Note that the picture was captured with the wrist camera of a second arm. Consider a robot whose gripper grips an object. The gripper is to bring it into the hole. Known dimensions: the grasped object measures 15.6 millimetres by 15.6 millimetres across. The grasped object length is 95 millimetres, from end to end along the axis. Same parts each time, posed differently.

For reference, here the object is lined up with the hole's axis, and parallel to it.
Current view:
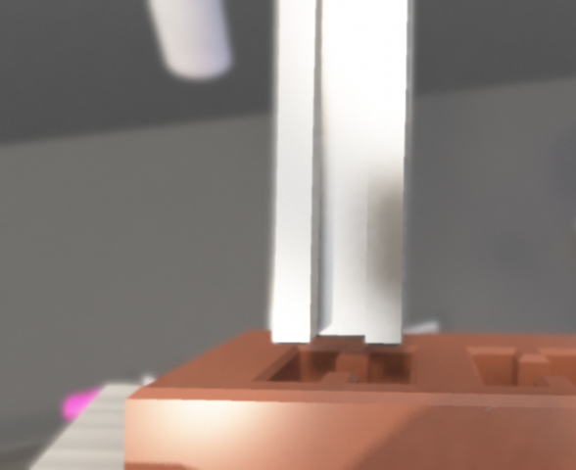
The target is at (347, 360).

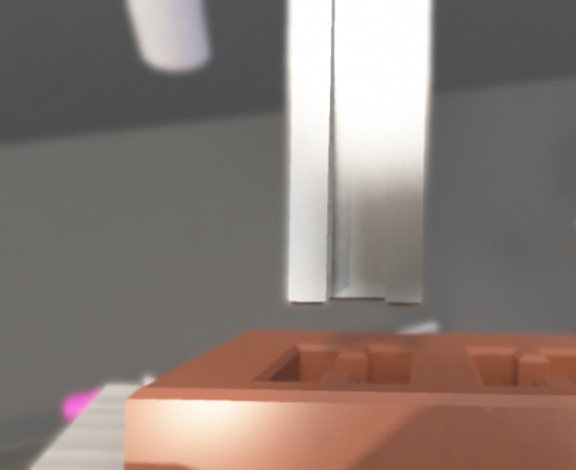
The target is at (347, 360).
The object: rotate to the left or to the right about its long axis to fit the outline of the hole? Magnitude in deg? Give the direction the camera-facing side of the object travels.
Left, 3 degrees

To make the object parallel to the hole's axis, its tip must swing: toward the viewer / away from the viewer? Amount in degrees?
0 degrees

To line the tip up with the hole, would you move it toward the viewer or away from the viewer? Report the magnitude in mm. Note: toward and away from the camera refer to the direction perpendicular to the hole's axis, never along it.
Away, 3 mm

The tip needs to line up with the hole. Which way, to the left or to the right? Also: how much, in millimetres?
Left, 2 mm

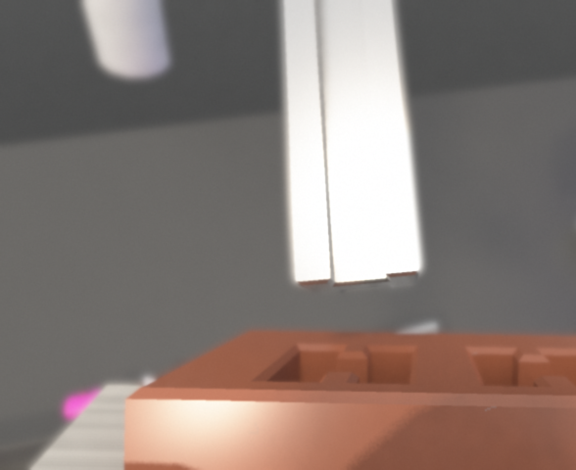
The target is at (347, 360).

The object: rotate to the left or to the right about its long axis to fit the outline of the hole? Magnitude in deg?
Left, 2 degrees

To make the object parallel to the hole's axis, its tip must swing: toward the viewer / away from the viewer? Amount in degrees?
Away, 12 degrees

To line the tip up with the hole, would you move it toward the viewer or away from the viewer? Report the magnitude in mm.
Toward, 1 mm

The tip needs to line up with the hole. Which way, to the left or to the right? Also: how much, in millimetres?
Left, 2 mm

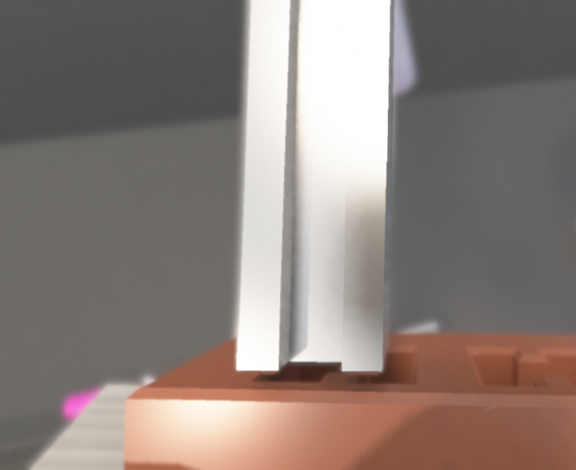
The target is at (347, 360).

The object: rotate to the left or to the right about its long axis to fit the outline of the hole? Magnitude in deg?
Left, 2 degrees

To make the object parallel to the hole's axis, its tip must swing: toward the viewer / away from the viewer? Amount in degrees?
Away, 3 degrees

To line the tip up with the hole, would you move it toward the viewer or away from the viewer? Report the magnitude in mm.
Away, 6 mm

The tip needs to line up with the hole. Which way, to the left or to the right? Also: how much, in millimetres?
Right, 3 mm

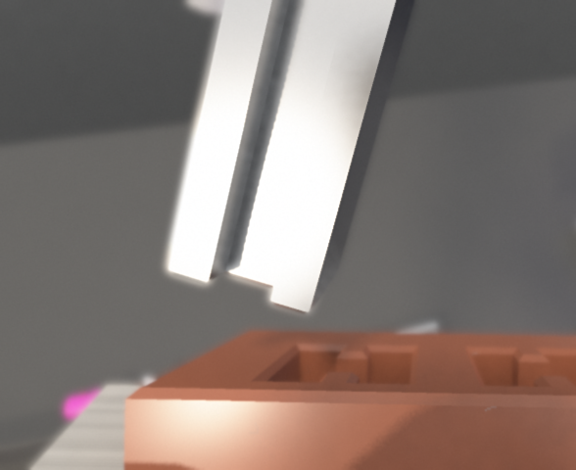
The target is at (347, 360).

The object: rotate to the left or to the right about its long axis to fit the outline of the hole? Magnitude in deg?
Left, 1 degree

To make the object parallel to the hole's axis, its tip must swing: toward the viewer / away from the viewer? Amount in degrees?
Toward, 15 degrees

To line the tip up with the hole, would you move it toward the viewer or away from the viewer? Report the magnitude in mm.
Away, 5 mm

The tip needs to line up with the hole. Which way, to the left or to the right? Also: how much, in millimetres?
Right, 11 mm

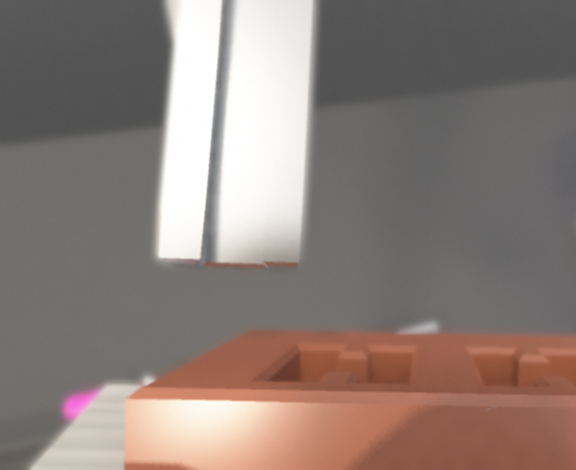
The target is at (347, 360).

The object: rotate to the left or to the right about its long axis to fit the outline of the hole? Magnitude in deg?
Left, 16 degrees

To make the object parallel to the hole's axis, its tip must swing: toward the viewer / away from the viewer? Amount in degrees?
Away, 7 degrees

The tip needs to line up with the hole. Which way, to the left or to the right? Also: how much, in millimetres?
Right, 15 mm

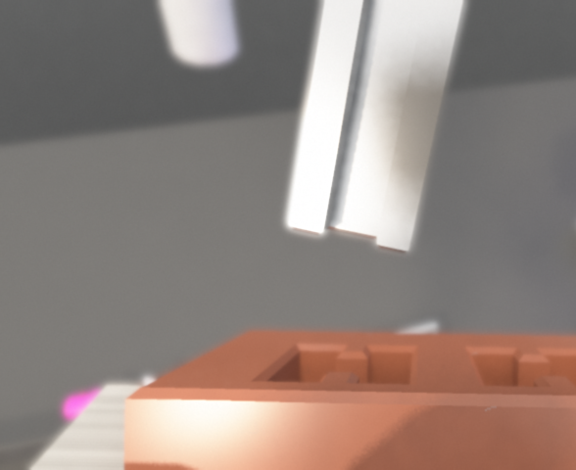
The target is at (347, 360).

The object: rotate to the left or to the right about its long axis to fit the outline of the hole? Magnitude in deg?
0 degrees

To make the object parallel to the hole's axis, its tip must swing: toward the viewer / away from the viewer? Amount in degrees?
Toward, 14 degrees

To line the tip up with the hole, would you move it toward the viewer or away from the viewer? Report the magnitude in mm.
Toward, 2 mm

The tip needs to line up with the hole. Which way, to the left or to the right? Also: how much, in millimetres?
Left, 1 mm

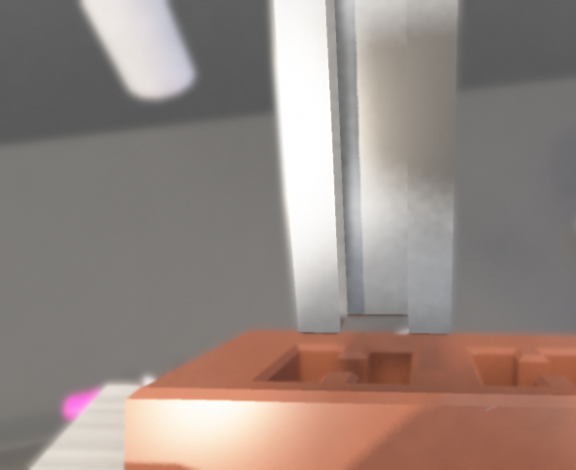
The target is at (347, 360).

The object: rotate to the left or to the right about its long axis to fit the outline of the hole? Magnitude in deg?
0 degrees

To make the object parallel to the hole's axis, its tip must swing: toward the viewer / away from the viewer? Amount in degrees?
Toward, 15 degrees

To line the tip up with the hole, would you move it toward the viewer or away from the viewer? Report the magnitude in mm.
Away, 10 mm

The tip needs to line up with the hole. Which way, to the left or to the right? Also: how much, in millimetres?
Left, 4 mm
